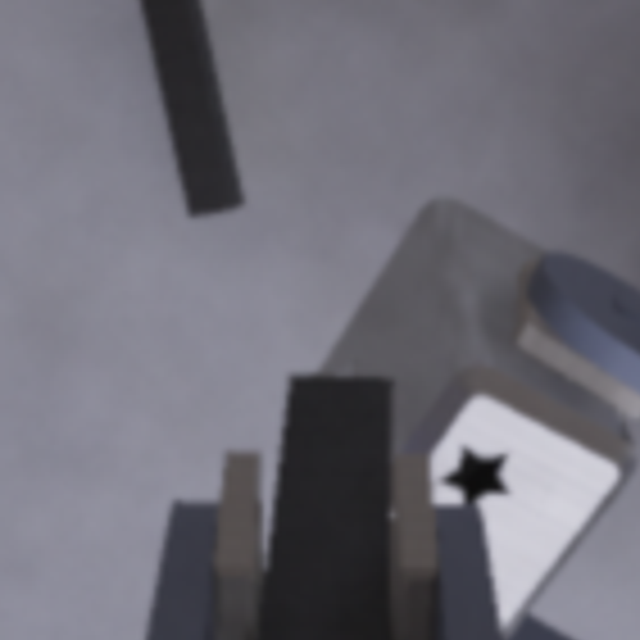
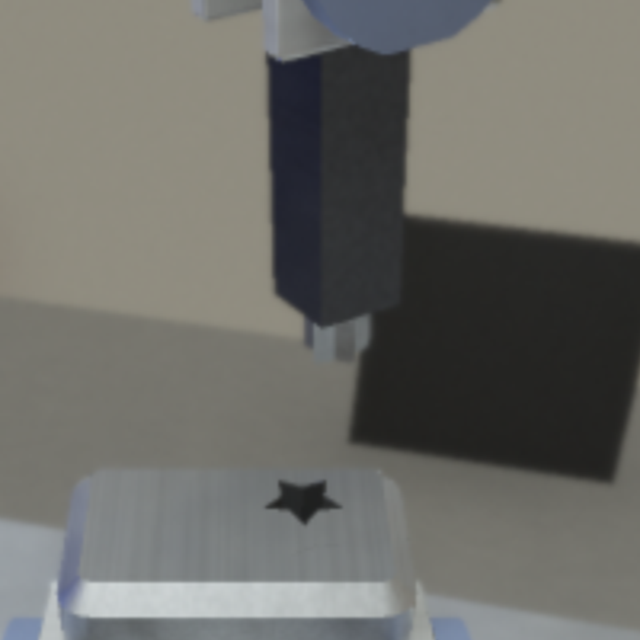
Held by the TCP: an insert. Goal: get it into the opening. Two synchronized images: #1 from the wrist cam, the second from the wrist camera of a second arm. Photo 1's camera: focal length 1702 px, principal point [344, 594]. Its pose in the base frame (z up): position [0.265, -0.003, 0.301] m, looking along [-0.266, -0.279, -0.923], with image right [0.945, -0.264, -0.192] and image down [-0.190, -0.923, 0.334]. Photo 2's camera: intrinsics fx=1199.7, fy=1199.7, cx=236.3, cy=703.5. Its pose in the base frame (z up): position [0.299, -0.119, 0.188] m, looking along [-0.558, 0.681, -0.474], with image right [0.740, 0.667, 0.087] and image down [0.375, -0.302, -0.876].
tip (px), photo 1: [342, 392]
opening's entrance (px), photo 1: [477, 477]
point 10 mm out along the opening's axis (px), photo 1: [487, 535]
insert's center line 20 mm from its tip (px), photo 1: [333, 519]
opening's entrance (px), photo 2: [303, 499]
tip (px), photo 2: [335, 351]
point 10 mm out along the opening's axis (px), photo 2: [308, 398]
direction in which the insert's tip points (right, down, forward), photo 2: [0.05, 0.72, 0.69]
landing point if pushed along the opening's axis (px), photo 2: [332, 398]
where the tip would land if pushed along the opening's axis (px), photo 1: [341, 365]

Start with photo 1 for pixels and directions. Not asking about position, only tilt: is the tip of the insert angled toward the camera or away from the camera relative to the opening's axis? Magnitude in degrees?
1° toward

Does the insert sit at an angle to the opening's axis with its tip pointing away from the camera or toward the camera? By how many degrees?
1° toward

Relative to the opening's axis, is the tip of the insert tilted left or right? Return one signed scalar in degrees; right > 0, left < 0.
3

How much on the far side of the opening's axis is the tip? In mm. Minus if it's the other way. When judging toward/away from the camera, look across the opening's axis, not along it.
-13

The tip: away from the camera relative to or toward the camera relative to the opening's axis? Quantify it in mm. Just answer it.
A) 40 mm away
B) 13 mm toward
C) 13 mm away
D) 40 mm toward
B
